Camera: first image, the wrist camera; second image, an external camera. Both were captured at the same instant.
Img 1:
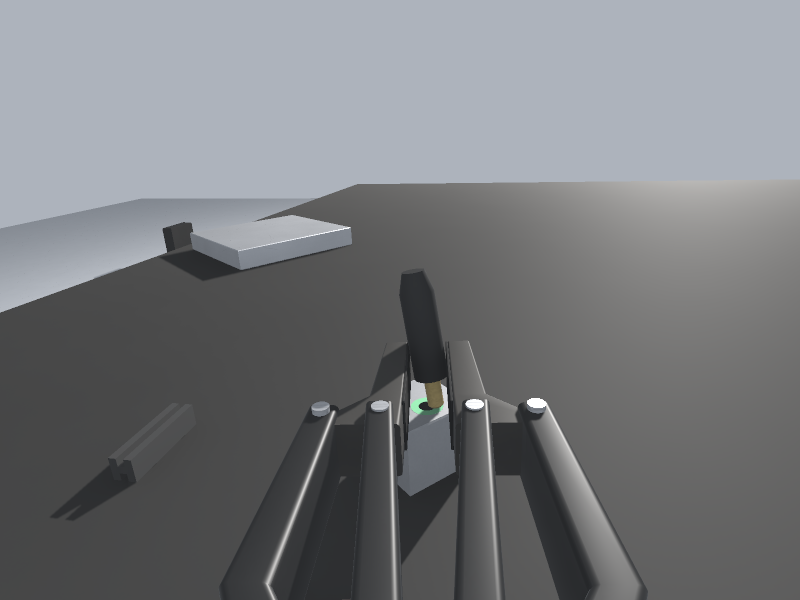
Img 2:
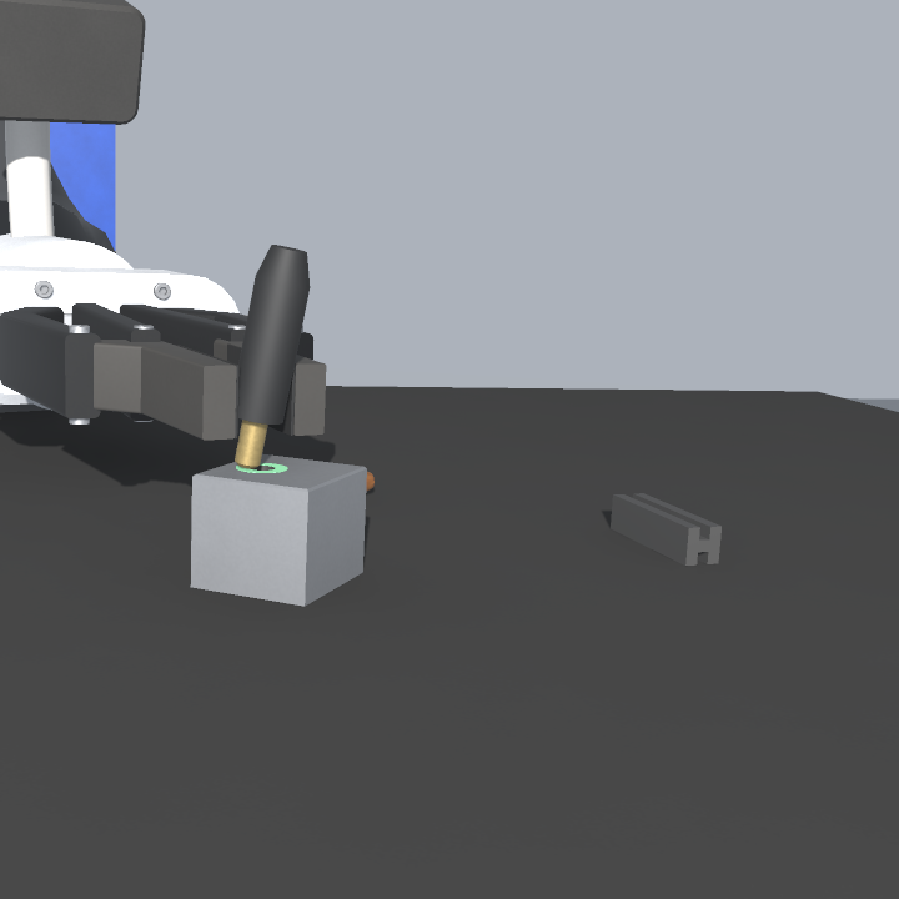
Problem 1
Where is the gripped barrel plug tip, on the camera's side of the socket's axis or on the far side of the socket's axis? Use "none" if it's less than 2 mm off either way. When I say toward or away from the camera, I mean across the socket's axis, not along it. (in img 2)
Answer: none
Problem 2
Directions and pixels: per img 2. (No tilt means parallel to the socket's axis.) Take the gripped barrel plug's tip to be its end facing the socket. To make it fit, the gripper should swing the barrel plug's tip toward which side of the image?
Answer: Right
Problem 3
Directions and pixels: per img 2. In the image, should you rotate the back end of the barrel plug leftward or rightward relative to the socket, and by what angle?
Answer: Leftward, 9°
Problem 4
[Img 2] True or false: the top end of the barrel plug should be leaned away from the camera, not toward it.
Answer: True
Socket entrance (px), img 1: [427, 406]
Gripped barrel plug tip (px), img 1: [436, 405]
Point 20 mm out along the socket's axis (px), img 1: [425, 353]
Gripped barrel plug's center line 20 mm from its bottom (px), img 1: [426, 351]
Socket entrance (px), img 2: [261, 468]
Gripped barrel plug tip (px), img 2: [246, 466]
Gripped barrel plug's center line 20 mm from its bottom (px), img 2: [264, 376]
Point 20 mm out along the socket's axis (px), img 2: [264, 376]
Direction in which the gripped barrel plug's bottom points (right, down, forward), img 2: [-0.22, 0.95, 0.20]
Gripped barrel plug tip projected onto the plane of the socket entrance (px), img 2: [246, 468]
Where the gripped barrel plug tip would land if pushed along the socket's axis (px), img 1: [436, 407]
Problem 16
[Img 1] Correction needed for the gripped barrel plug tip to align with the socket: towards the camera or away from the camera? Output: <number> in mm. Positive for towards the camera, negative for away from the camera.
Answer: -0.8
